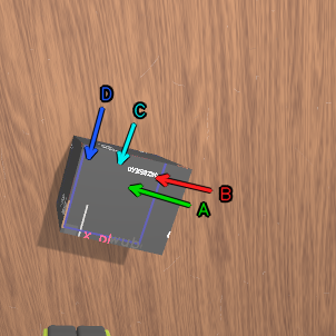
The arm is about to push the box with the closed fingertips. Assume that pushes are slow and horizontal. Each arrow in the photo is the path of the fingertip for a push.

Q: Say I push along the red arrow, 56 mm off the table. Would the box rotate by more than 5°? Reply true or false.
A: true
